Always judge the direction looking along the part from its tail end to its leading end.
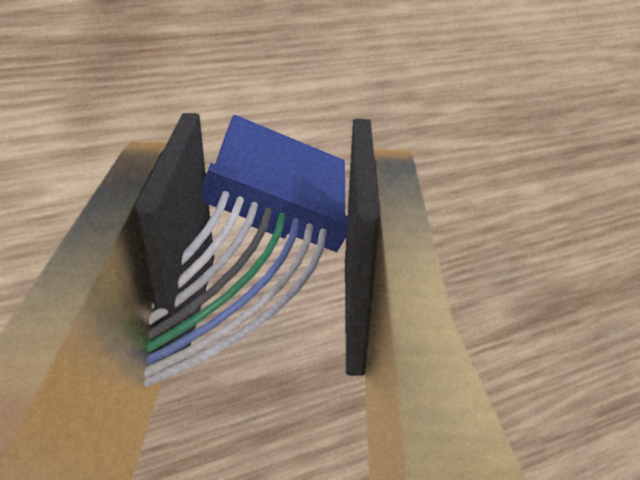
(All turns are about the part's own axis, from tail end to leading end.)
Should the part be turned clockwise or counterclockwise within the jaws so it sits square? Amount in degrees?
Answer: counterclockwise, 23°
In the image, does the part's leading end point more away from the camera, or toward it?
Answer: away
